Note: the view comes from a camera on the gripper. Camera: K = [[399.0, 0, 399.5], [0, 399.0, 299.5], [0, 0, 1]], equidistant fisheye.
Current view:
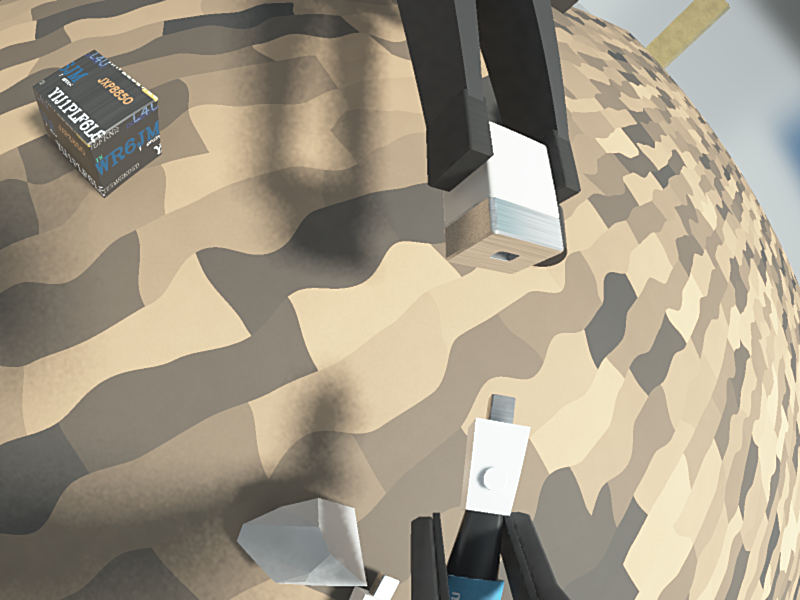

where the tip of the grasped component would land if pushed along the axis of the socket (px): (495, 261)
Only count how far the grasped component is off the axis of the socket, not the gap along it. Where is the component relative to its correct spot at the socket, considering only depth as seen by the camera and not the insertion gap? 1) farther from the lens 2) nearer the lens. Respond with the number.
1
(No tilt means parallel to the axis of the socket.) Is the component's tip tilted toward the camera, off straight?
No.
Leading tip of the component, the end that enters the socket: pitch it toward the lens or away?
Toward the lens
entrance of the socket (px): (504, 256)
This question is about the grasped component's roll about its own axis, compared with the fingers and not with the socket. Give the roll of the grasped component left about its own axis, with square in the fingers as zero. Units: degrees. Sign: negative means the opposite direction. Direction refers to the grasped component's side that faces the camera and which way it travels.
-2
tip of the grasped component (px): (502, 398)
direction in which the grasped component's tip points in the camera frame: [0.22, -0.83, 0.51]
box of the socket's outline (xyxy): [488, 250, 520, 261]
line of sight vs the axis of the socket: 69 degrees
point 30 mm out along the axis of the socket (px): (512, 422)
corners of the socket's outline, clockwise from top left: (488, 257), (500, 250), (520, 255), (508, 261)
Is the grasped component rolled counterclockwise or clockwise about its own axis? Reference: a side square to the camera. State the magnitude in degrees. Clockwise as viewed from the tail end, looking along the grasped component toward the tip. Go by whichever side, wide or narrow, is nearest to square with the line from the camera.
clockwise, 12 degrees
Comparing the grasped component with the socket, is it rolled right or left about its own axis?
left
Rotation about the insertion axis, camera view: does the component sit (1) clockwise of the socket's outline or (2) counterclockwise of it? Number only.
2
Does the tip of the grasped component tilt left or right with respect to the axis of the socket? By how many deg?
right, 8 degrees
